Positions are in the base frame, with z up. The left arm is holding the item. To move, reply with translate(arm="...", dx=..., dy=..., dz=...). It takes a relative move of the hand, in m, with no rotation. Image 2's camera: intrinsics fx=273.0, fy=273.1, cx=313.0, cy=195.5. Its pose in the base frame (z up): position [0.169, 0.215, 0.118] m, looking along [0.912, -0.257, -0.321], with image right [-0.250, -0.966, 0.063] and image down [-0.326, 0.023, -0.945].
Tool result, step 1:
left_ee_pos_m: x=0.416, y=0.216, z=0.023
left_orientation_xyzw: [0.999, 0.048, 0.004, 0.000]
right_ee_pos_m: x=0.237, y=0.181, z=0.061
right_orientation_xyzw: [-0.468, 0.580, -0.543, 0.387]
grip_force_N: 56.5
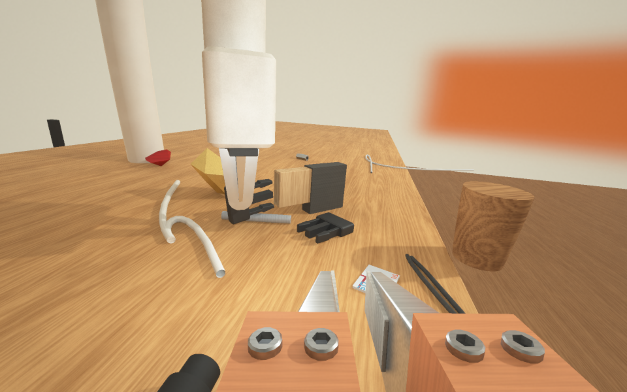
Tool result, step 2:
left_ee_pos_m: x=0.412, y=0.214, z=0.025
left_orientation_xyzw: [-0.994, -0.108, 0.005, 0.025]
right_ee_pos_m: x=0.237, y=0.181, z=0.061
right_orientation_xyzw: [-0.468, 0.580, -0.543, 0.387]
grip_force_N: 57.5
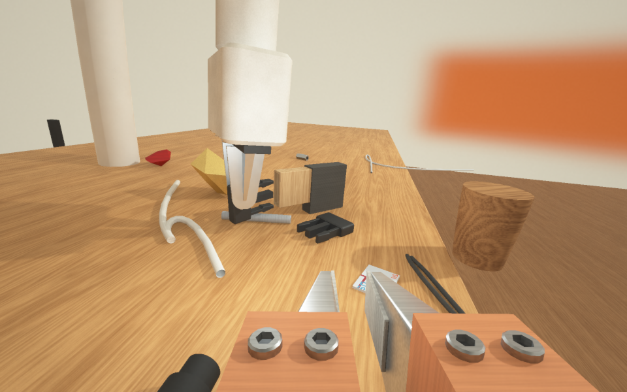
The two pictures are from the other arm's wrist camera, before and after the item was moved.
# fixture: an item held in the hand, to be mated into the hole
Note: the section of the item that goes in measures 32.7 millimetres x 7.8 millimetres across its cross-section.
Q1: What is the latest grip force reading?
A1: 57.5 N
